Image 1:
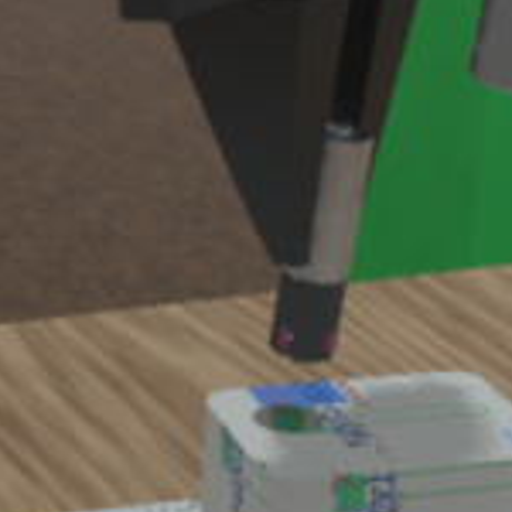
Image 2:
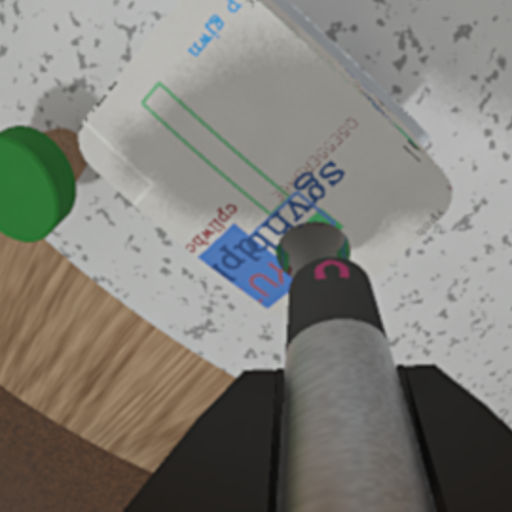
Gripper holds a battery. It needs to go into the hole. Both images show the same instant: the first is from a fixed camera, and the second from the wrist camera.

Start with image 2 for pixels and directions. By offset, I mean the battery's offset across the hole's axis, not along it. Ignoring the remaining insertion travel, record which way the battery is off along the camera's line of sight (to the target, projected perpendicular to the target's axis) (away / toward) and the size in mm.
Toward, 3.0 mm
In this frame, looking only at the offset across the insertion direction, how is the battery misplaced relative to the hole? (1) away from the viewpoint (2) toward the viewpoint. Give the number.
2
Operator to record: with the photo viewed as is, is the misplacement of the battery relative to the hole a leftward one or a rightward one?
Rightward
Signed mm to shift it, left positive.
2.5 mm
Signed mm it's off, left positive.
-2.5 mm
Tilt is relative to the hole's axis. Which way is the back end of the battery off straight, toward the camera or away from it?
Toward the camera, by 6°.
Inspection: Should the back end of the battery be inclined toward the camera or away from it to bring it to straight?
The back end should be inclined 6° away from the camera.
